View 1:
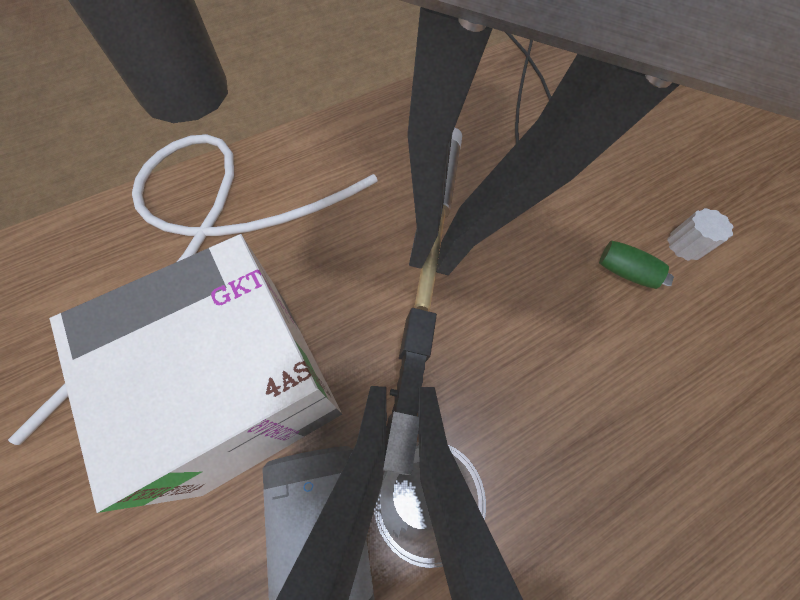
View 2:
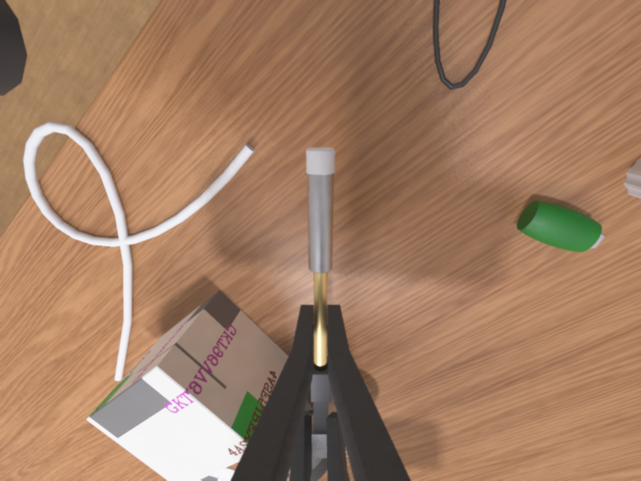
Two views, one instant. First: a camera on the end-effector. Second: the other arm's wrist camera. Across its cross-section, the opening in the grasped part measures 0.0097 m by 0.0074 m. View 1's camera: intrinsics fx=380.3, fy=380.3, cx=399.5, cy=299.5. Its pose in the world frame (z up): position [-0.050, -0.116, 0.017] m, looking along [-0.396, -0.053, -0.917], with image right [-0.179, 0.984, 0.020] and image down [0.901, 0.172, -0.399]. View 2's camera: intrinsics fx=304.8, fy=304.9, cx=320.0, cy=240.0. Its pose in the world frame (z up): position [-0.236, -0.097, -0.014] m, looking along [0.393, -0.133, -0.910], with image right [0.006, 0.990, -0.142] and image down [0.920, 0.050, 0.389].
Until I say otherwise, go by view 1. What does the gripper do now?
It's lined up and straight, so slide it straight on.
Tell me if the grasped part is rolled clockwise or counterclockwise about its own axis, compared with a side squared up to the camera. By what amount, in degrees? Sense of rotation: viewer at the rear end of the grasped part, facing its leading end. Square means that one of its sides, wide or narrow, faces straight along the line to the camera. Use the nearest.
Clockwise, 9°
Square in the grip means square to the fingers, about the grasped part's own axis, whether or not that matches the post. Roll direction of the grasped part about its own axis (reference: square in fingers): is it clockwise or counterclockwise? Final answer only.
Clockwise
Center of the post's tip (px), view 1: (421, 309)
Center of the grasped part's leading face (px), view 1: (421, 316)
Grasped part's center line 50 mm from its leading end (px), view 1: (400, 435)
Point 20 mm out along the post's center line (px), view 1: (414, 352)
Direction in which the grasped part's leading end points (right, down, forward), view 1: [0.18, -0.88, 0.44]
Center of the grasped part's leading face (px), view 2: (320, 364)
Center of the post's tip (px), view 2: (320, 360)
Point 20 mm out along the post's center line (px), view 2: (320, 389)
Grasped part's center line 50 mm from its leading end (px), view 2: (320, 431)
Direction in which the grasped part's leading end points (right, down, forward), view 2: [0.00, -0.94, -0.35]
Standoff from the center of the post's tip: 3.0 mm
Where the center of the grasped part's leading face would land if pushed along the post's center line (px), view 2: (320, 360)
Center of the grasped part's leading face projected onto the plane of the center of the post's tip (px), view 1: (422, 309)
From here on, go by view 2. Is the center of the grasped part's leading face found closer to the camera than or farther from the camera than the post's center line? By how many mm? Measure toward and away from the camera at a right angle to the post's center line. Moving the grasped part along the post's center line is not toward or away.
Farther, 0.3 mm
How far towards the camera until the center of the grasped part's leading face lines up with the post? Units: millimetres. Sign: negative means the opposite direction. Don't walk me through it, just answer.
+0.3
